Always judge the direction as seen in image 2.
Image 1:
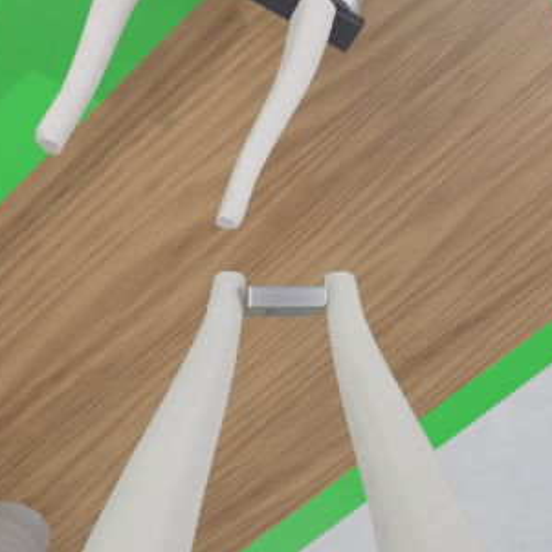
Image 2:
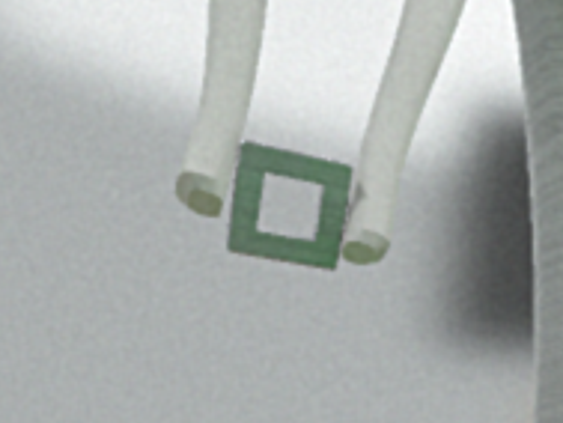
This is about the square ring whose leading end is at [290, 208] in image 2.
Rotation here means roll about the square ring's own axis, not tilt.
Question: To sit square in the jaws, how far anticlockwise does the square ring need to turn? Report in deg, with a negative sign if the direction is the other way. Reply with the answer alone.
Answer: -7.3
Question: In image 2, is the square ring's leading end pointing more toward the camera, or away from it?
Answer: toward
